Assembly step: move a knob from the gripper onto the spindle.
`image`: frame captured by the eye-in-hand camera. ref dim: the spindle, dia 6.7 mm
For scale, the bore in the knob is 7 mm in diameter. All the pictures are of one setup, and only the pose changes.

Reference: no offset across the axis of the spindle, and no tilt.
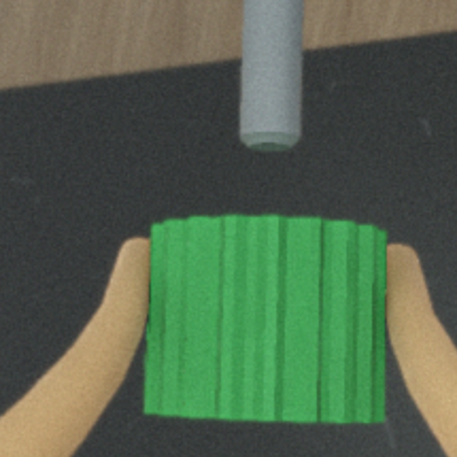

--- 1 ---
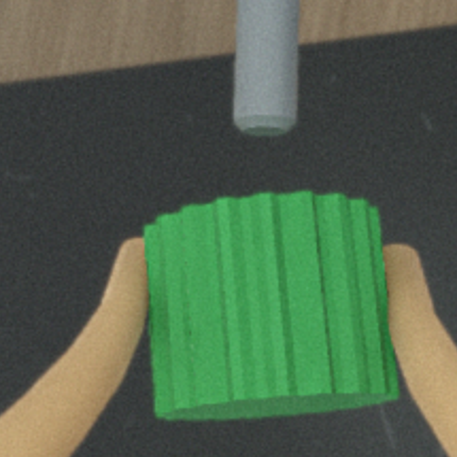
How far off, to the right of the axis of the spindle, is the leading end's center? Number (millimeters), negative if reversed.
-0.3
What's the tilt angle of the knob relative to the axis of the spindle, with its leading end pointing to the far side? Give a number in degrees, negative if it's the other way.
6.2
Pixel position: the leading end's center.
[259, 224]
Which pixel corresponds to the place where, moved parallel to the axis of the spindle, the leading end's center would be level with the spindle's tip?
[262, 140]

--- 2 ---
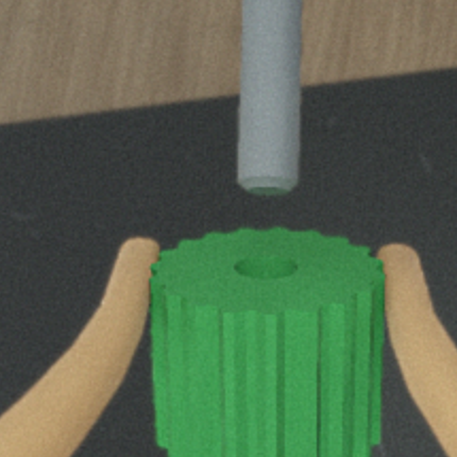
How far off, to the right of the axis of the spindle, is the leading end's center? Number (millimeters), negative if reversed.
0.0
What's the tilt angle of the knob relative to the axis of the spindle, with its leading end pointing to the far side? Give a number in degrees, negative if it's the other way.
-28.7
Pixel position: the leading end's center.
[265, 267]
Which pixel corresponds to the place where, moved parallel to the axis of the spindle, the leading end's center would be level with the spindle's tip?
[267, 191]

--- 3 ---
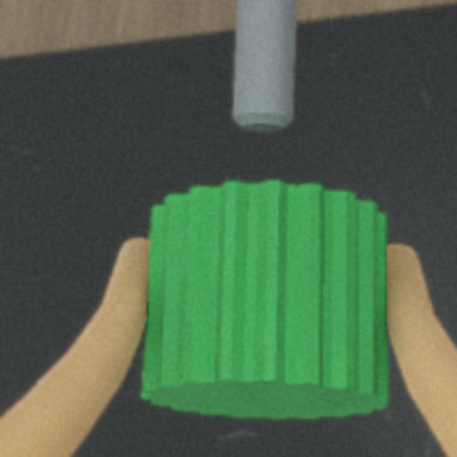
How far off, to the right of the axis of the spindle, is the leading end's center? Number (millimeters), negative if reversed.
0.9
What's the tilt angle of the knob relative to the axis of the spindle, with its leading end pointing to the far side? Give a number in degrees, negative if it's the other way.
11.6
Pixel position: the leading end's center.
[267, 220]
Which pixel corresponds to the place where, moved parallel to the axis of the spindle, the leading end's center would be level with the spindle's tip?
[270, 125]

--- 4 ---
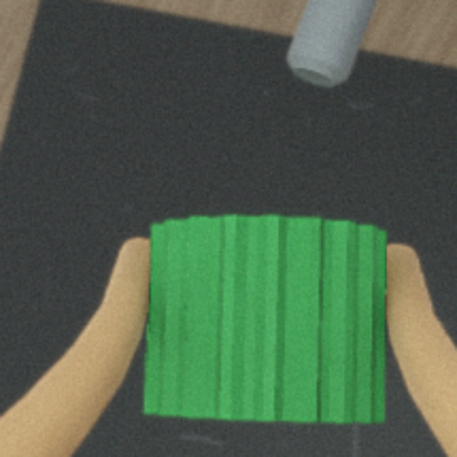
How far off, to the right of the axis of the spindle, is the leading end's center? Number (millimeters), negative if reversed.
1.2
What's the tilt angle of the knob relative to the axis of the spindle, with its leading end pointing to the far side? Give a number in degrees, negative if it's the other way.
0.5
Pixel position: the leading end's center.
[267, 232]
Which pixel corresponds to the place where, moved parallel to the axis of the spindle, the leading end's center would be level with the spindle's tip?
[316, 100]

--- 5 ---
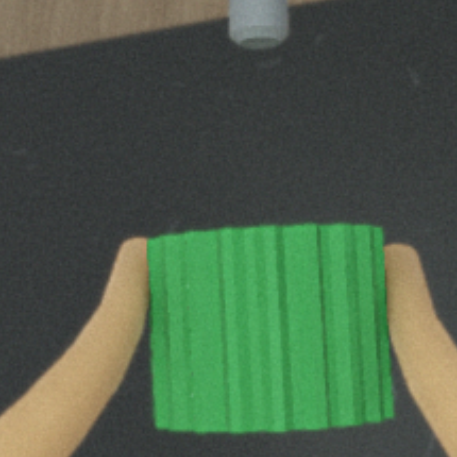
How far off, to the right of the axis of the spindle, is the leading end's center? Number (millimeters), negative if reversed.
0.0
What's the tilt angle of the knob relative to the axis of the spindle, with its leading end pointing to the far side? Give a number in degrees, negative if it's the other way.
-2.3
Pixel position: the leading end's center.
[263, 235]
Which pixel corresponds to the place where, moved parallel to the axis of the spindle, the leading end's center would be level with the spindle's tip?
[259, 39]
